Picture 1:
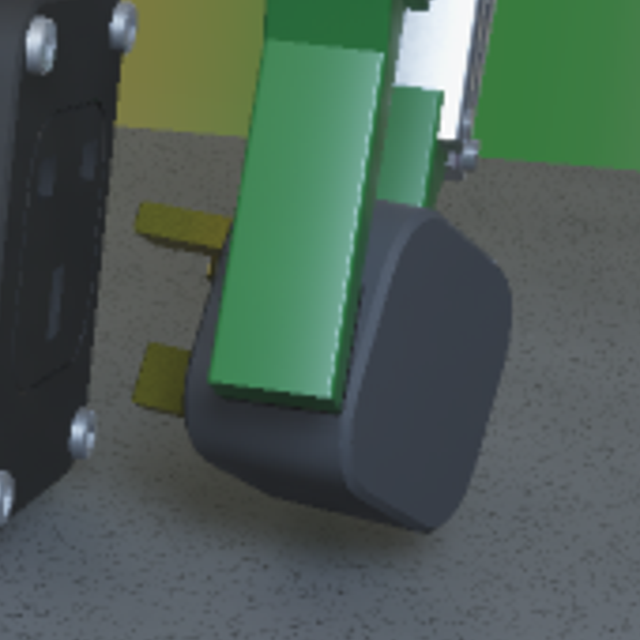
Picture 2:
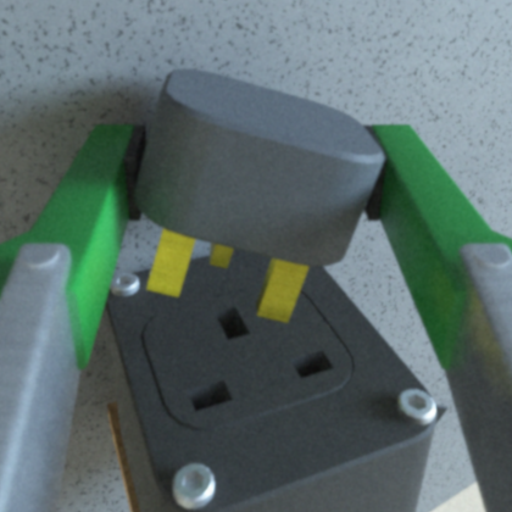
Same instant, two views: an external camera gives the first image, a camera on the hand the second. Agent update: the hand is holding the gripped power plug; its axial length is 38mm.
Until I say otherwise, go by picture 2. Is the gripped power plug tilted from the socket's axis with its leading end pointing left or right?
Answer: Left
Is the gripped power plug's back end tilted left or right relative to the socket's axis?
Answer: Right
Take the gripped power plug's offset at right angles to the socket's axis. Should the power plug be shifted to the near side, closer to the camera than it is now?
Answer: Yes
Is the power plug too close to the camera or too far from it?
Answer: Too far
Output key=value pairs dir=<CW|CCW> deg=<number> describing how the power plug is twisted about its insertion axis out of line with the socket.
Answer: dir=CW deg=21
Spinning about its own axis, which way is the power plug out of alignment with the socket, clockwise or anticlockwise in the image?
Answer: It's out clockwise.
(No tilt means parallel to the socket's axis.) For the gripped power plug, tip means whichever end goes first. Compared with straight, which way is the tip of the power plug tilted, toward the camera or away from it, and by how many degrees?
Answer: Toward the camera, 7°
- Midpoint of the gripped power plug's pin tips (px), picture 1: (160, 318)
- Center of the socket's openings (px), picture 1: (61, 244)
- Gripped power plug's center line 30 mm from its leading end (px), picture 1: (373, 363)
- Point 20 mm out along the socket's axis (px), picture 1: (216, 264)
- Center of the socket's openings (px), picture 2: (244, 346)
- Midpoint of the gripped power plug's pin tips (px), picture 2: (217, 276)
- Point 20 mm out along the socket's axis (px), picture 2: (245, 269)
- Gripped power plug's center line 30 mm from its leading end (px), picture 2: (259, 147)
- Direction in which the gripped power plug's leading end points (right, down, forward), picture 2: [-0.28, 0.90, 0.33]
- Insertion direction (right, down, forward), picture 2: [0.00, 0.89, 0.45]
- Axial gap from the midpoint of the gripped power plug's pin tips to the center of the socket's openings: 13.1 mm
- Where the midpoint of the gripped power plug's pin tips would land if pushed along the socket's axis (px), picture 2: (218, 324)
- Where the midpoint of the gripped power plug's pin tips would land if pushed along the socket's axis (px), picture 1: (60, 304)
